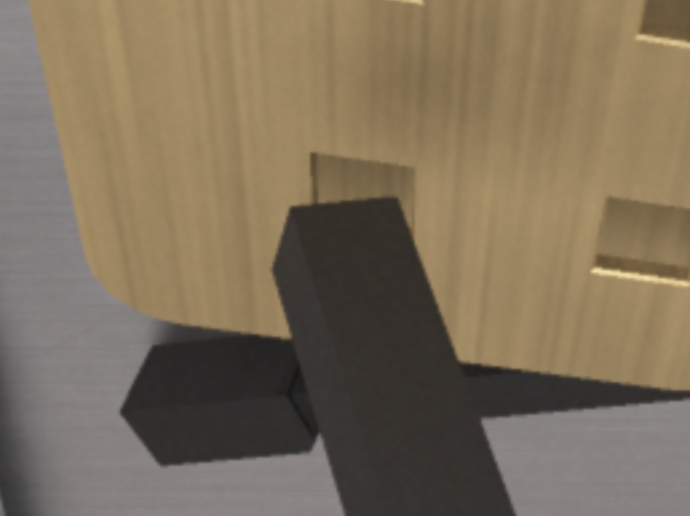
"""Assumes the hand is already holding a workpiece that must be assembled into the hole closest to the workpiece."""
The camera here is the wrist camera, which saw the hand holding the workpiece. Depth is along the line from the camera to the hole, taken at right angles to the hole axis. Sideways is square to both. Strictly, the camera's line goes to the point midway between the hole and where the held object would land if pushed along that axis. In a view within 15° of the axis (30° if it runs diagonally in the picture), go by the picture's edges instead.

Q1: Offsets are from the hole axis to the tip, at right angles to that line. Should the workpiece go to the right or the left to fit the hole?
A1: It should go to the right.
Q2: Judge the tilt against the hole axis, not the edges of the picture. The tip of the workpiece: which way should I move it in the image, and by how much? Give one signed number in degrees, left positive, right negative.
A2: -31°
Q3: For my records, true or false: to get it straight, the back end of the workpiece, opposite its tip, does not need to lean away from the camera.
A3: True
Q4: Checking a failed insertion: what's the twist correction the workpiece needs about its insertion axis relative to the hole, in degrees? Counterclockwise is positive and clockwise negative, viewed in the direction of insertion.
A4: 12°
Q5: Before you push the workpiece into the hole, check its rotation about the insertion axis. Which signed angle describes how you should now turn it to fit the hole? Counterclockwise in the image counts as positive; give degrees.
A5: +12°
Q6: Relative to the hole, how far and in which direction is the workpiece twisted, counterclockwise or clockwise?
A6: It's twisted 12° clockwise.
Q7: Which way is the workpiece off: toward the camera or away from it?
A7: Toward the camera, 6.4 mm.
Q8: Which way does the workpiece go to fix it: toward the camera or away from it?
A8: Away from the camera, 6.4 mm.
